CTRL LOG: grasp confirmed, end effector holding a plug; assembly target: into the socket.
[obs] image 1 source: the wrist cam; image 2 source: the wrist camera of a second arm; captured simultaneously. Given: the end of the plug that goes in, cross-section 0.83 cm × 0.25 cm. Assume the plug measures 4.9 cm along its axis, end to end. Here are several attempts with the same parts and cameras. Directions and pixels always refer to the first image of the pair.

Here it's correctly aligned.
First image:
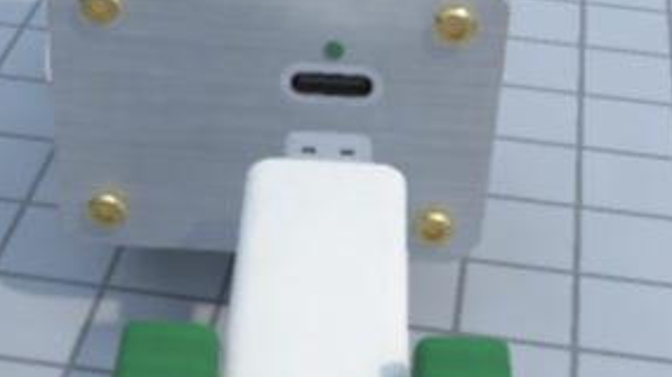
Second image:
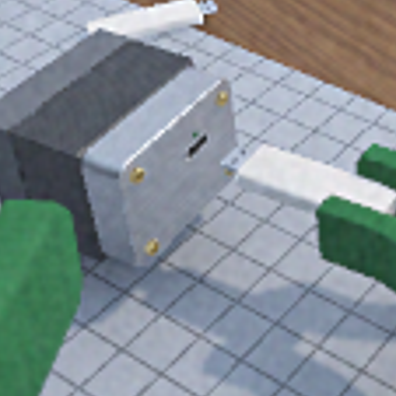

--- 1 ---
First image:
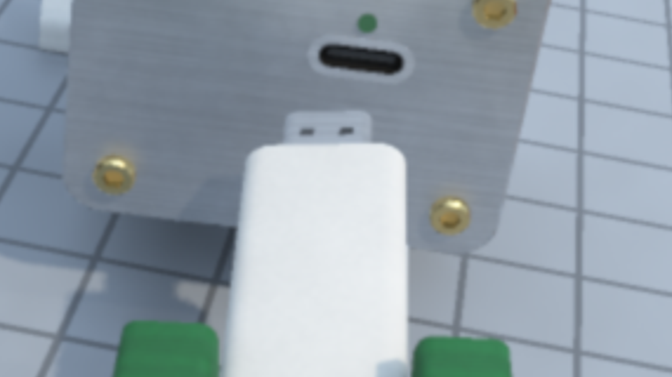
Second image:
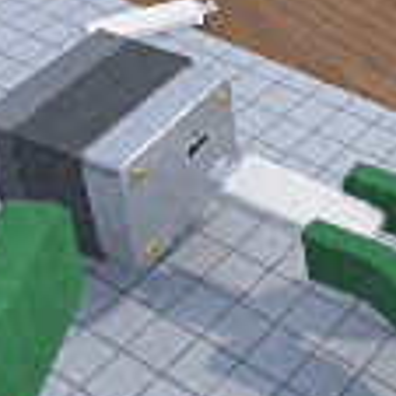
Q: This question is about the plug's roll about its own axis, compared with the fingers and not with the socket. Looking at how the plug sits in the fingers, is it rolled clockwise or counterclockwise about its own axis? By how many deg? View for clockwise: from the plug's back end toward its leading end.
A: counterclockwise, 5°
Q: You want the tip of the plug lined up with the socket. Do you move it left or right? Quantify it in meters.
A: right, 0.003 m
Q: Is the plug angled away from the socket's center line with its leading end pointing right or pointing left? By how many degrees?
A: 0°
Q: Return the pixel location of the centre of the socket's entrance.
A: [361, 59]

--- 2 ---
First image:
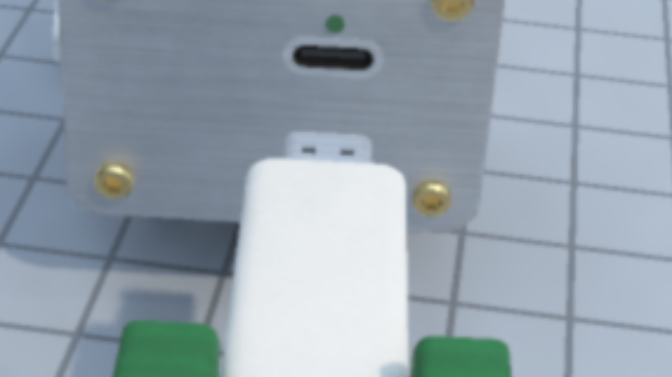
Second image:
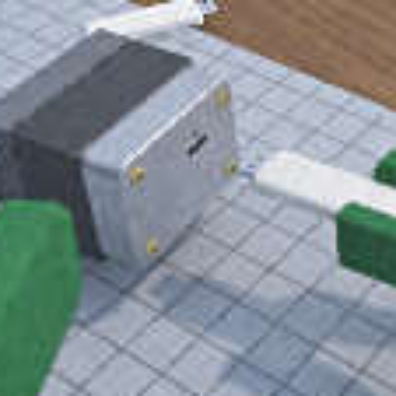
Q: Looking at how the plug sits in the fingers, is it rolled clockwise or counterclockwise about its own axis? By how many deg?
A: 0°
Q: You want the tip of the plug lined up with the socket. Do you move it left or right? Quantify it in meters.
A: 0.000 m
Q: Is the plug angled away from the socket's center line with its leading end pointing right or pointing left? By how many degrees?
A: 0°
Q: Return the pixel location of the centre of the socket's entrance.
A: [333, 57]

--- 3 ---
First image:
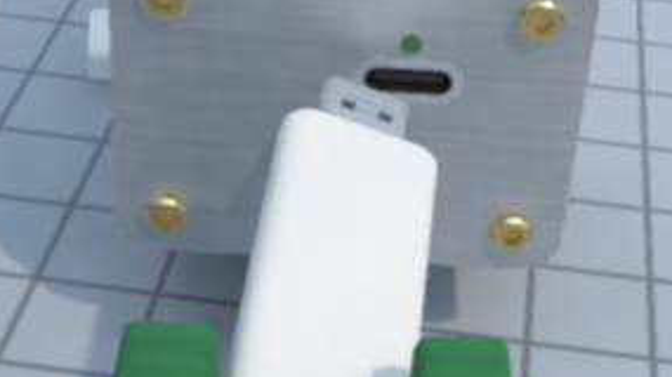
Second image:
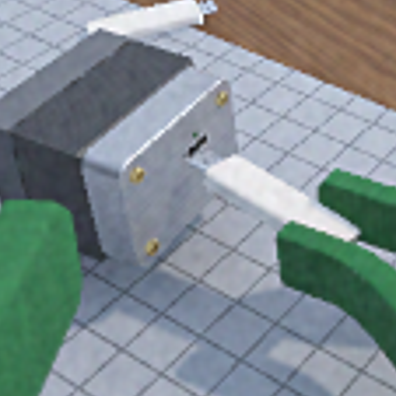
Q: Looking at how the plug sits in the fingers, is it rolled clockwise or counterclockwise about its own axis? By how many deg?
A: clockwise, 17°
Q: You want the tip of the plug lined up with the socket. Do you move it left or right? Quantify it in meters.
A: right, 0.004 m
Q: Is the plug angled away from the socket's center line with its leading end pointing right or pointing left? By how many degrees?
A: right, 5°
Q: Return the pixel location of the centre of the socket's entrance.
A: [408, 81]
